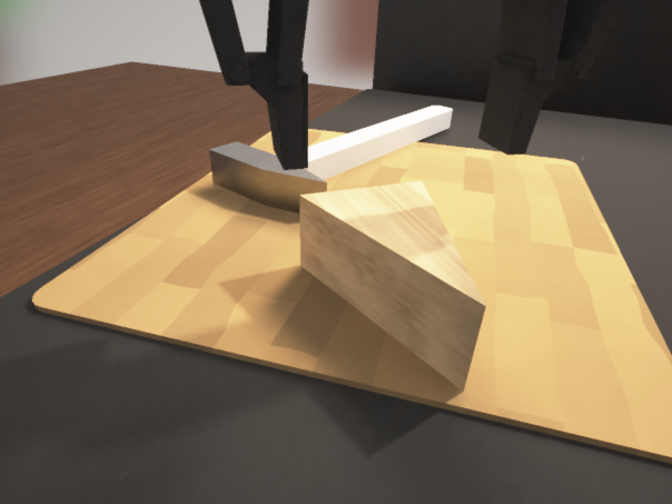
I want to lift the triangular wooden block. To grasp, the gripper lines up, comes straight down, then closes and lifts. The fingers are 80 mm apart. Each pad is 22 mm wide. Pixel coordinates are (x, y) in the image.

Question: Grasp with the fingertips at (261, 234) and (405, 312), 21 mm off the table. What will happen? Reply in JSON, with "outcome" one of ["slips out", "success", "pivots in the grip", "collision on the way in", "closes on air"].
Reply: {"outcome": "collision on the way in"}
